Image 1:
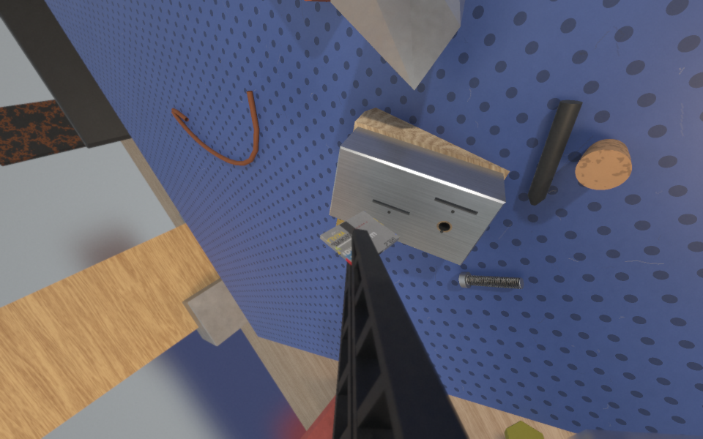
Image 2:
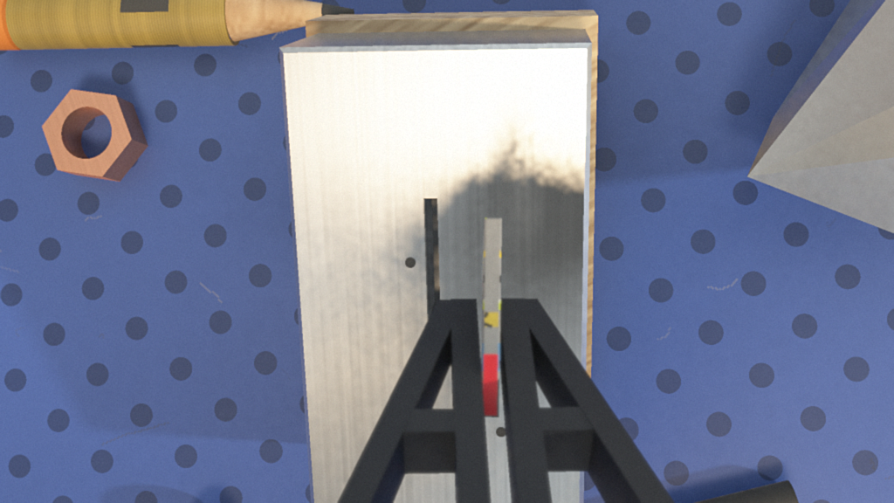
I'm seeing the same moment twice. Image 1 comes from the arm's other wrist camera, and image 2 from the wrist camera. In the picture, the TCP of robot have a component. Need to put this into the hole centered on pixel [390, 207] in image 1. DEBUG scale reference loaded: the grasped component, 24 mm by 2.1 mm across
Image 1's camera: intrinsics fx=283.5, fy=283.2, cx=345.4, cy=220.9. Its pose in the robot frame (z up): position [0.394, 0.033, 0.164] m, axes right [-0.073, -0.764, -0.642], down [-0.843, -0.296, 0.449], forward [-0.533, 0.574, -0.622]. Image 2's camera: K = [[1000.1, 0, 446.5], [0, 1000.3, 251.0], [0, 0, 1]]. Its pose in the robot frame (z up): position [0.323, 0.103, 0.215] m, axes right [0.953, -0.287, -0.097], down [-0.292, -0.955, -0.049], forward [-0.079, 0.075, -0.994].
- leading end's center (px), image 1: (380, 224)
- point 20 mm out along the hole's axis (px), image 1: (382, 226)
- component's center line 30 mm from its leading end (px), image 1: (341, 250)
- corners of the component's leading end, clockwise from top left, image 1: (363, 210), (400, 236), (398, 239), (362, 213)
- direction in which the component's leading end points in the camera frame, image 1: [0.66, -0.38, 0.65]
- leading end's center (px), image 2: (488, 322)
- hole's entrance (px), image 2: (432, 262)
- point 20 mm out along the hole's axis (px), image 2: (419, 298)
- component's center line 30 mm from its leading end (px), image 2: (491, 317)
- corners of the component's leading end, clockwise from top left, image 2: (483, 243), (496, 244), (494, 402), (480, 401)
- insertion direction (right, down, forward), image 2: [0.09, -0.29, 0.95]
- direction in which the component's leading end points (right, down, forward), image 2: [0.03, 0.09, 1.00]
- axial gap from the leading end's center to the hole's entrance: 32 mm
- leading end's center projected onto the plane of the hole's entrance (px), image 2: (498, 259)
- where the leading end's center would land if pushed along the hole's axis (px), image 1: (395, 191)
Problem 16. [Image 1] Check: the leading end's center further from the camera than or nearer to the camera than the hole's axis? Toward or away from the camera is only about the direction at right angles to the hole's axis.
nearer
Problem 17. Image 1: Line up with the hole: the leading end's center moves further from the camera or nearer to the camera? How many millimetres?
further, 12 mm
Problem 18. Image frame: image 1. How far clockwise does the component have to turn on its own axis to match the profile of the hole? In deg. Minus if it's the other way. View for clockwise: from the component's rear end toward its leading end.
-1
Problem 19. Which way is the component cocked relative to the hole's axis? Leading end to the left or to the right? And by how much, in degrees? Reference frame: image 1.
right, 22°
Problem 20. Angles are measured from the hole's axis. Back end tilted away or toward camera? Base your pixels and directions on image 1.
toward
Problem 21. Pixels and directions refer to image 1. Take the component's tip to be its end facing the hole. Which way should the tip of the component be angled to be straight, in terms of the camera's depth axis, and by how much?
Toward the camera, 3°
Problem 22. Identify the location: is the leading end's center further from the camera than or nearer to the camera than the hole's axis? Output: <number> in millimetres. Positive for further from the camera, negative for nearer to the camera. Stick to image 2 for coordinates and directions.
-4
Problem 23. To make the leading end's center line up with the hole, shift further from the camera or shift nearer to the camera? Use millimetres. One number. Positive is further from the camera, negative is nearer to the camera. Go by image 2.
4
